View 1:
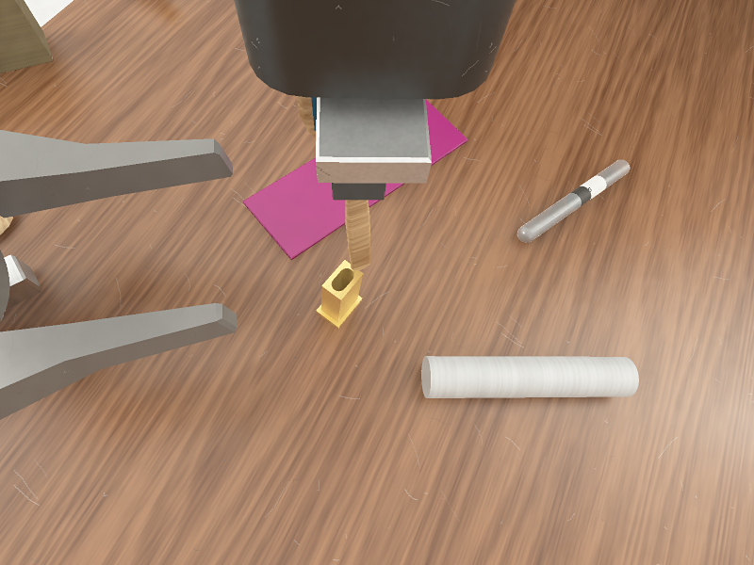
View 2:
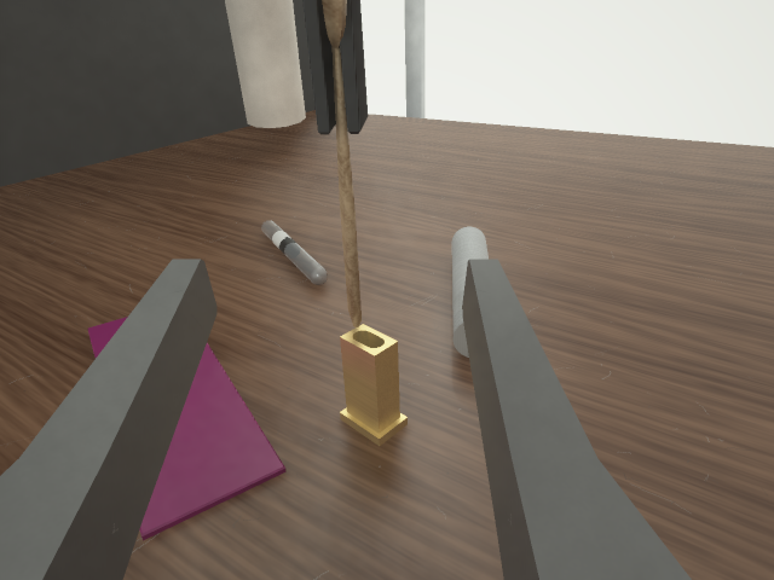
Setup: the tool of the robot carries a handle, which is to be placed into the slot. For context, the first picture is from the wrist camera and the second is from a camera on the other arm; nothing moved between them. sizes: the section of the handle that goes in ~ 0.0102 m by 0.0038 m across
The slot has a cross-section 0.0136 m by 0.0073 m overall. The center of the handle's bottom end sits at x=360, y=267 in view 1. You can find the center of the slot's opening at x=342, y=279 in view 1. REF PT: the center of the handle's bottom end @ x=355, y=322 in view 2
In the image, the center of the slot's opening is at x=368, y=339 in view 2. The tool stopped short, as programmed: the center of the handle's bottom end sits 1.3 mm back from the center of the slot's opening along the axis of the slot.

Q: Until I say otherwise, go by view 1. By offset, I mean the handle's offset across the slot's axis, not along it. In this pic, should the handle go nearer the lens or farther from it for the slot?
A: Nearer
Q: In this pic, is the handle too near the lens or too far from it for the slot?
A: Too far
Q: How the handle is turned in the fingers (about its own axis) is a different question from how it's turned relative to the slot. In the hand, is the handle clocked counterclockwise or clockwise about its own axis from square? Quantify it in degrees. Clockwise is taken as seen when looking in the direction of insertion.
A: counterclockwise, 20 degrees
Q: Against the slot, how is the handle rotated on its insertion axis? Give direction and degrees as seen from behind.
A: Clockwise 31°
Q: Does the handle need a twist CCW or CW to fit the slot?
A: It needs a 31° twist CCW.
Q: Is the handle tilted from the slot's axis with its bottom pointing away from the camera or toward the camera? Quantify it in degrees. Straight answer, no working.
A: away, 3 degrees
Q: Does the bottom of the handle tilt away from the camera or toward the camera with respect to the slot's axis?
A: away
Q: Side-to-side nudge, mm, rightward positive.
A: -8 mm
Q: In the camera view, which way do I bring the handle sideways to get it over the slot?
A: To the left
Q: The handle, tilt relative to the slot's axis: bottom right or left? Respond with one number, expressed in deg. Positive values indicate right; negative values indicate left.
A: 6
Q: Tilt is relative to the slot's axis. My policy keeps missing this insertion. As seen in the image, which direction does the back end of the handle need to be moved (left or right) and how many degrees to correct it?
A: Right, 6 degrees
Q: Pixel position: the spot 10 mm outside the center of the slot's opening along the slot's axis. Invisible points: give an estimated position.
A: x=344, y=271
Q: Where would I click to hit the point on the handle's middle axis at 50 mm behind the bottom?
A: x=357, y=218
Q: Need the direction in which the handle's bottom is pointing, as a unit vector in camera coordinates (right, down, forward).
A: [0.00, 0.35, 0.94]
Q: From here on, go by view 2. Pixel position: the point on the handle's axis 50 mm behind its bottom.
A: x=346, y=201
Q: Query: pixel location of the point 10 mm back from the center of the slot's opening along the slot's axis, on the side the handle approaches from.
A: x=367, y=315
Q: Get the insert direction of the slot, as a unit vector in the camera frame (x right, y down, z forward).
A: [0.04, 0.88, 0.47]
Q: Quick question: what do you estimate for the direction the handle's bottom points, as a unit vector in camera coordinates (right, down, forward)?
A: [0.02, 0.82, 0.57]
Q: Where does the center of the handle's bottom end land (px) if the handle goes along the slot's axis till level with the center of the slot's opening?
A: x=355, y=325
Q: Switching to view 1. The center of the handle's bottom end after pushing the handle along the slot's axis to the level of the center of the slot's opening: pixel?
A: x=360, y=268
